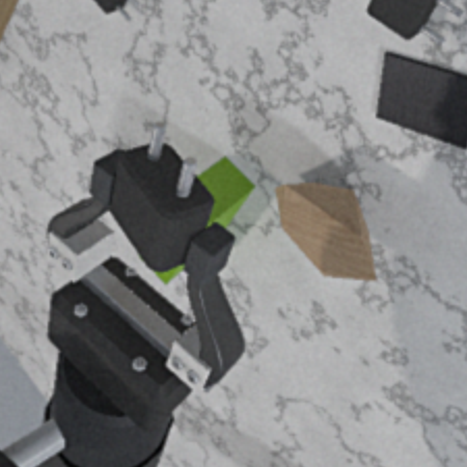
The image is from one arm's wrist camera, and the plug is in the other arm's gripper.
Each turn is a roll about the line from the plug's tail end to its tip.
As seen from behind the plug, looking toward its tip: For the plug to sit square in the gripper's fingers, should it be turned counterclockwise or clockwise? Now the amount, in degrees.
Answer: Clockwise, 15 degrees
